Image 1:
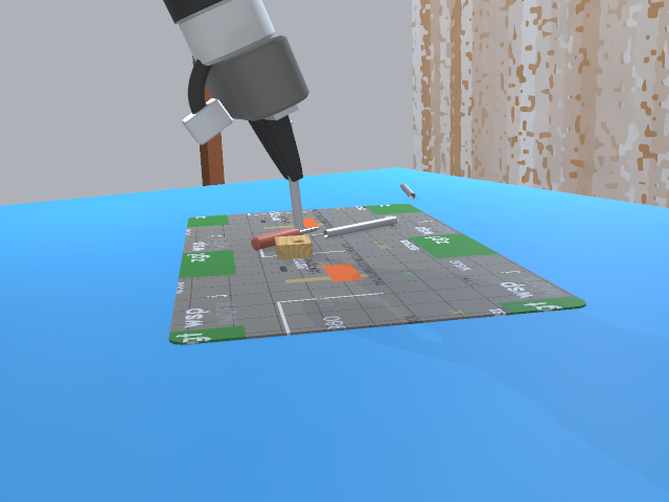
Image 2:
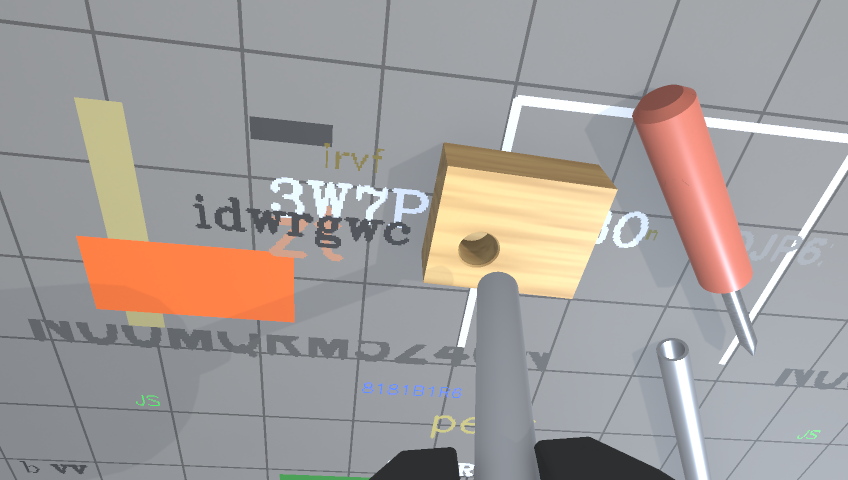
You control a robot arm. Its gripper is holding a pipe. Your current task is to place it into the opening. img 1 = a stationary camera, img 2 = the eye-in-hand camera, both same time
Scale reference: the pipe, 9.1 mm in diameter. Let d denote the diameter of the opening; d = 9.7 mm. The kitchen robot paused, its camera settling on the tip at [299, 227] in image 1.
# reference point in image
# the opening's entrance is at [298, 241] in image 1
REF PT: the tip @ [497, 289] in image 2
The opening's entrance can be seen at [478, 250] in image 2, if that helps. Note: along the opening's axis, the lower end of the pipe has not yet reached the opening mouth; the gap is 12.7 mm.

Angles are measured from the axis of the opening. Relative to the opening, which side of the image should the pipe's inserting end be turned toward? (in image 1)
Left
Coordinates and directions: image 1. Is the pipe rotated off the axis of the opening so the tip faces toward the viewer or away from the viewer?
away
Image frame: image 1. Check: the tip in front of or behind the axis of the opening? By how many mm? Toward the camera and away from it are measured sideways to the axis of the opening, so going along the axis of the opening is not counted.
behind, 3 mm
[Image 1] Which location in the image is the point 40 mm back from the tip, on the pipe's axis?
[294, 186]
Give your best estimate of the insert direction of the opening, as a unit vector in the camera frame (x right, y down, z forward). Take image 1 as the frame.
[0.04, 0.97, 0.22]
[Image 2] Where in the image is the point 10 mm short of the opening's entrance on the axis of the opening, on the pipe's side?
[484, 275]
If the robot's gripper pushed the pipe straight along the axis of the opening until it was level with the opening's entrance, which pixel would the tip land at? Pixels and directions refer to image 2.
[489, 256]
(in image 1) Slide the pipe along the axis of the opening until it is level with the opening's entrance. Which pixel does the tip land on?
[299, 240]
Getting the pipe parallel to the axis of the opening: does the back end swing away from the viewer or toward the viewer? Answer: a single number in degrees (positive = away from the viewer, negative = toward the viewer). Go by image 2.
7.8
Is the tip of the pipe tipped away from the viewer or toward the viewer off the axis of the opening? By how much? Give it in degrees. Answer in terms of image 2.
away, 7.8°
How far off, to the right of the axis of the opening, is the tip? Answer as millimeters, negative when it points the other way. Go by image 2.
2
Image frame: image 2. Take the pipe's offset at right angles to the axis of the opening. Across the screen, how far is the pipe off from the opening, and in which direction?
2 mm to the right
